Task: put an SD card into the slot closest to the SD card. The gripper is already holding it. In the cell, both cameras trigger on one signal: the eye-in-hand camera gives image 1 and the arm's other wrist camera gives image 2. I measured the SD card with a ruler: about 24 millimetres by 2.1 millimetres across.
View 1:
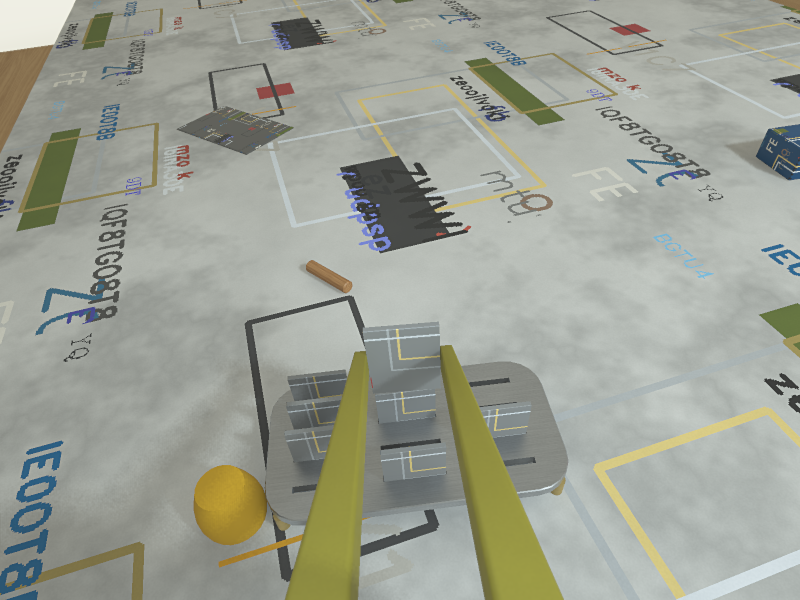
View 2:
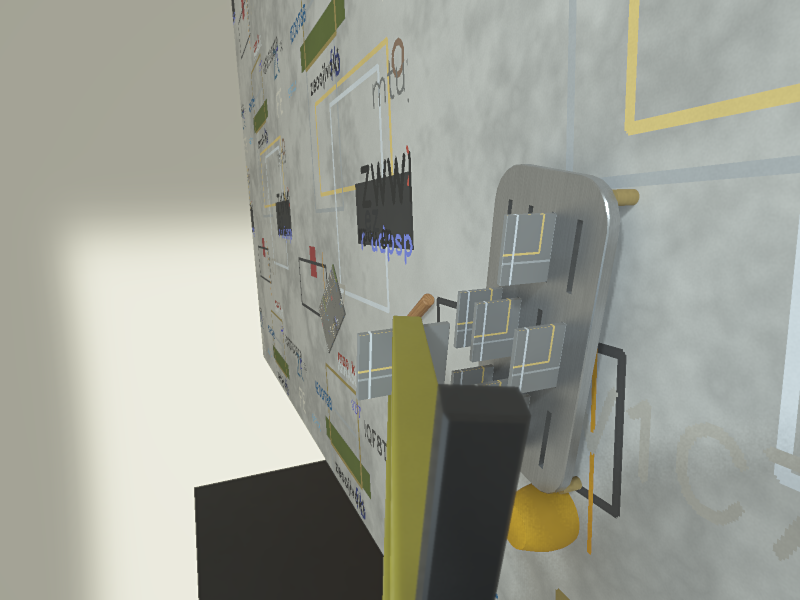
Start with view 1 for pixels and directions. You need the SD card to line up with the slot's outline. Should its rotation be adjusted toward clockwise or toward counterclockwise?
It should be adjusted toward counterclockwise.
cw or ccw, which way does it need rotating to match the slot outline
ccw
